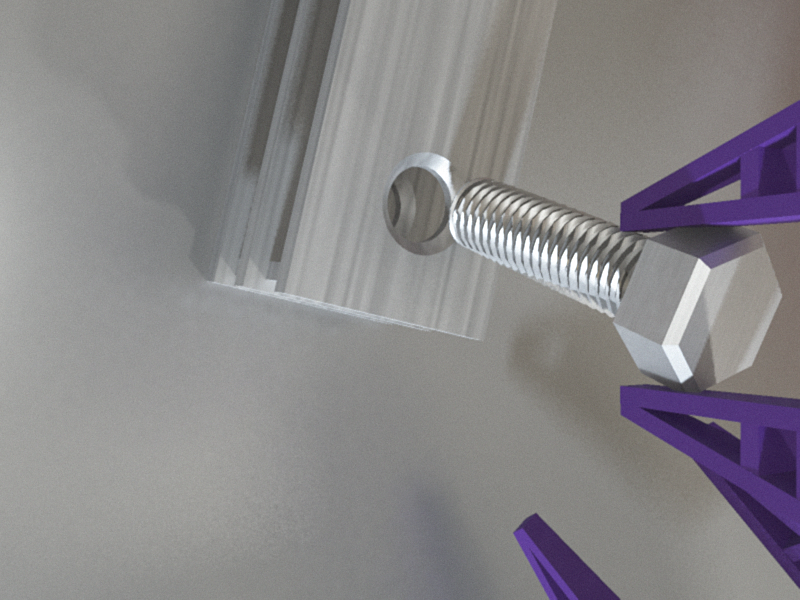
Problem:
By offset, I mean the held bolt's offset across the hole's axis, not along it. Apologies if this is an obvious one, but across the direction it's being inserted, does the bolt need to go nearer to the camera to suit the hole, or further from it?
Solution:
nearer
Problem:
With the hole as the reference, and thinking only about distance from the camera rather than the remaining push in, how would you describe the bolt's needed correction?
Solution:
Closer to the camera
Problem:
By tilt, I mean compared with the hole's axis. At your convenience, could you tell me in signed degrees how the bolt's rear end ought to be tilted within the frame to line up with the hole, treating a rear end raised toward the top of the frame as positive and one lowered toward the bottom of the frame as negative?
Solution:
+15°
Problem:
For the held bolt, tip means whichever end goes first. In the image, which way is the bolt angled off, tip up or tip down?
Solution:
Tip up
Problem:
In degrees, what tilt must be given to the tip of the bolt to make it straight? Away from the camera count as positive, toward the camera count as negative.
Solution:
+3°
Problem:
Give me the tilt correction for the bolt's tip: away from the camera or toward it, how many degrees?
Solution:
Away from the camera, 3°
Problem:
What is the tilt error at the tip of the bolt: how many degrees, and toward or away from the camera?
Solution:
3° toward the camera
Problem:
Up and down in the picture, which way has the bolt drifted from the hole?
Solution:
Down
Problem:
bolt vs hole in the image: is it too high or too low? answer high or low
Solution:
low
